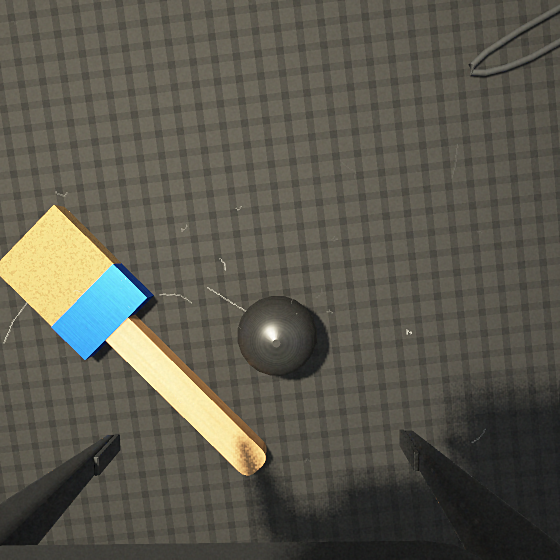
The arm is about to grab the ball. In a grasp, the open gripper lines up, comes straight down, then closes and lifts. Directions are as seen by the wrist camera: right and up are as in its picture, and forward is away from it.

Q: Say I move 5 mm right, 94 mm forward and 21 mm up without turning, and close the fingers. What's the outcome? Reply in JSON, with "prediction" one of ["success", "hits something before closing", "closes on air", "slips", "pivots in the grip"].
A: {"prediction": "success"}

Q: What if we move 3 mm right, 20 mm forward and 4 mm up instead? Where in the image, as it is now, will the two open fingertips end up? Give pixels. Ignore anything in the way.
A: [146, 410] and [392, 406]

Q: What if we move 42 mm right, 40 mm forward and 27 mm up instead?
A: [258, 339] and [477, 334]
